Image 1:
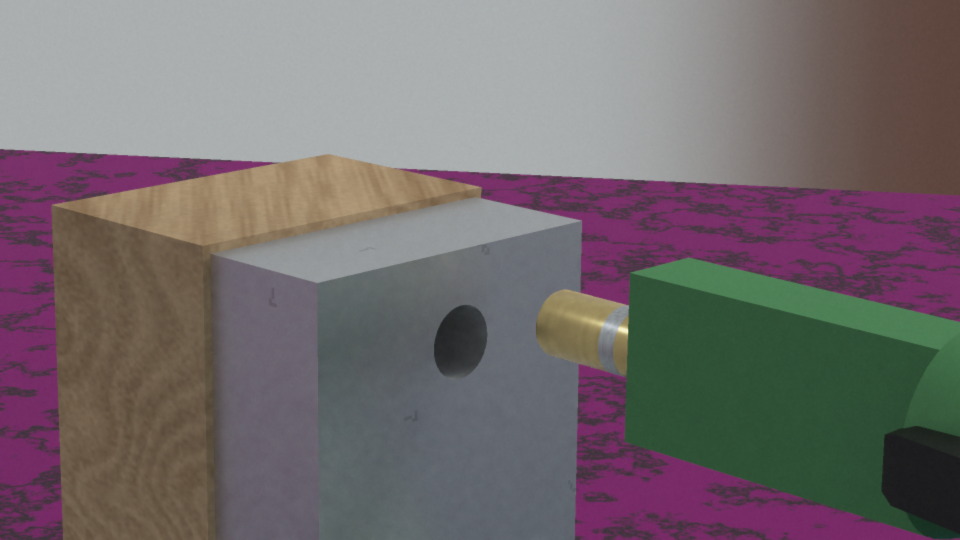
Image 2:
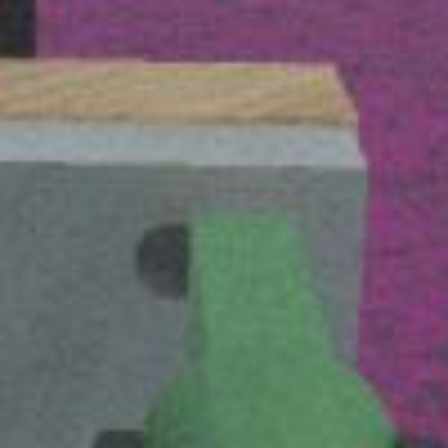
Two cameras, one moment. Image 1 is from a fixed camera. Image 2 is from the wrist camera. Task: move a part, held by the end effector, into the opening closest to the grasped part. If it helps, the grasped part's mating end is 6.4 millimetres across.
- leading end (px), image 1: (557, 322)
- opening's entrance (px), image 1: (460, 342)
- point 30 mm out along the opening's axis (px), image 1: (707, 411)
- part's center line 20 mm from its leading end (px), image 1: (724, 368)
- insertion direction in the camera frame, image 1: [-0.72, -0.18, 0.67]
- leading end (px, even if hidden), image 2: (229, 261)
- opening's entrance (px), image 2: (173, 261)
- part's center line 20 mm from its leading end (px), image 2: (243, 340)
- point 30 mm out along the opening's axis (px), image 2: (188, 379)
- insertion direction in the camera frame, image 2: [0.04, -0.31, 0.95]
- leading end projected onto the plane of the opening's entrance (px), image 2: (223, 232)
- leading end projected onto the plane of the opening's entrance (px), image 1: (493, 305)

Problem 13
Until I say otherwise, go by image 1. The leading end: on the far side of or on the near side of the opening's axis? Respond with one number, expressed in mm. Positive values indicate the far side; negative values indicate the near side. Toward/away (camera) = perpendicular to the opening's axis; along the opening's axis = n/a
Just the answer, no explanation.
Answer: 3.1

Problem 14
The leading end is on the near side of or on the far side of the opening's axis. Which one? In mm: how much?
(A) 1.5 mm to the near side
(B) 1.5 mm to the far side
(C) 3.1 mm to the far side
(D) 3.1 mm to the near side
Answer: C

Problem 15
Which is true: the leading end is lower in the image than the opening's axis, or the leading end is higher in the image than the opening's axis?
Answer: higher

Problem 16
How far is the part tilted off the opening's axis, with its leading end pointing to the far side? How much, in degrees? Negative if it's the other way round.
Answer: 0

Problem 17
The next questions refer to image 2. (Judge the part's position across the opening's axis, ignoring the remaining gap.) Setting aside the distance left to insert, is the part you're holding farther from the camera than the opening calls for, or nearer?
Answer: Nearer

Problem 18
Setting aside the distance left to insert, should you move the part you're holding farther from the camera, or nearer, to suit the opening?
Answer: Farther

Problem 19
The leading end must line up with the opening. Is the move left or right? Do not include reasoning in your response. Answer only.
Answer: left
